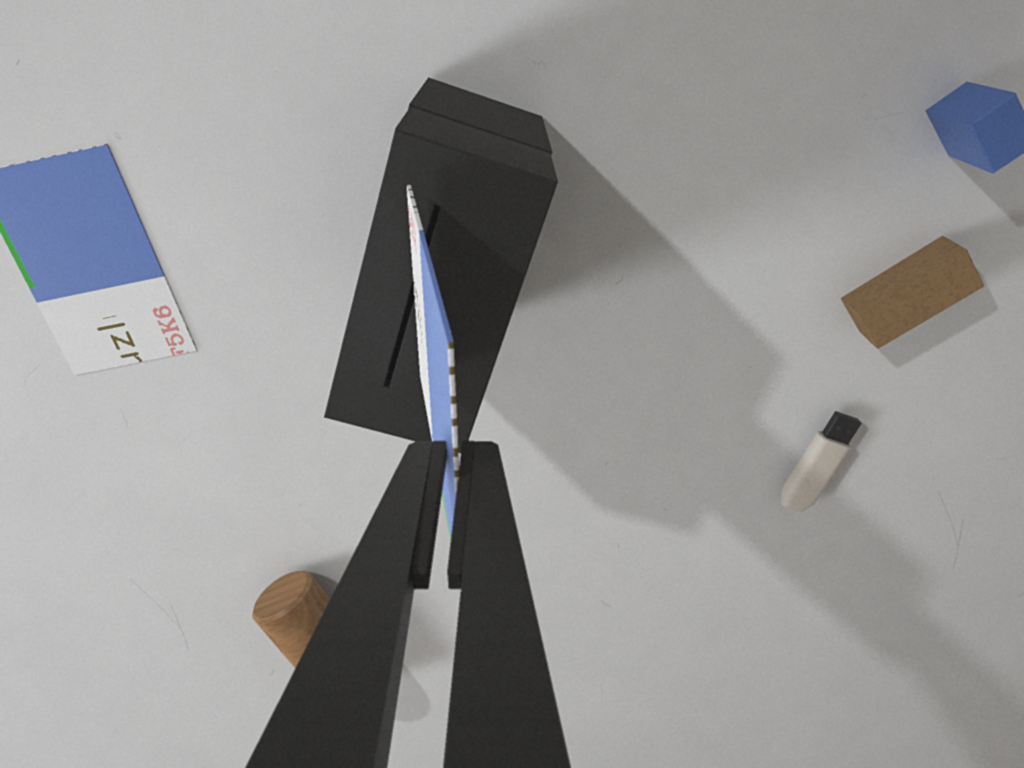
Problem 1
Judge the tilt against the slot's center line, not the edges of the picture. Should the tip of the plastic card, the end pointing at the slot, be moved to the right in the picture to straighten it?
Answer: Yes
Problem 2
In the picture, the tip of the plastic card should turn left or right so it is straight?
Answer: right
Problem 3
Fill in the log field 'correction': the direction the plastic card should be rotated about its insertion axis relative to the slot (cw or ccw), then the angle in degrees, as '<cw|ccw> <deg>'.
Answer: cw 18
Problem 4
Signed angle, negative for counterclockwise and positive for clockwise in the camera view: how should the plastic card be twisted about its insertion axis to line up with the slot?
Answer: 18°
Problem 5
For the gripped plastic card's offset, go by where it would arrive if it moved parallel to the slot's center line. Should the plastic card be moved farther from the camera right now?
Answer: Yes
